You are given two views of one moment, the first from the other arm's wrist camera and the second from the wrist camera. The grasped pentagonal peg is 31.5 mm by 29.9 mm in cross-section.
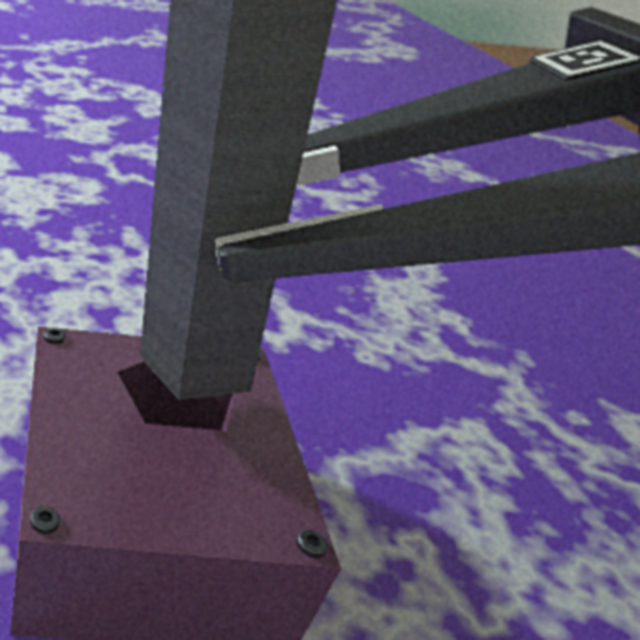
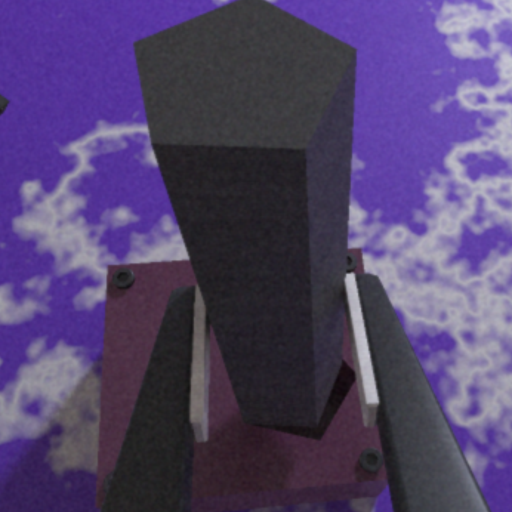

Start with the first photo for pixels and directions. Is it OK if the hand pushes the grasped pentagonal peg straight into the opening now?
No. Swing the grasped pentagonal peg's rear end 5.0° to the right and 3.3° further from the camera, pivoting on its tip. Turn it 9.6° clockwise, as seen from its rear end. Shift the grasped pentagonal peg 3 mm to the left and 2 mm further from the camera. Then slide it straight in.
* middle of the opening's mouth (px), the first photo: (179,390)
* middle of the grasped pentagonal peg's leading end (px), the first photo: (199,362)
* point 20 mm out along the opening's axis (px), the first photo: (193,335)
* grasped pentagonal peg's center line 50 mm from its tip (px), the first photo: (224,199)
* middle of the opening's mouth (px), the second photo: (294,380)
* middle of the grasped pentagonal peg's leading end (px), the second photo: (284,377)
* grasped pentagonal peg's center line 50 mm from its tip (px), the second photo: (271,288)
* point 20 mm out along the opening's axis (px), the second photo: (294,359)
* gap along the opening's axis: 13 mm
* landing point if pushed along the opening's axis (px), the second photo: (285,390)
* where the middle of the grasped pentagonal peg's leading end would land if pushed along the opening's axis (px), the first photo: (189,398)
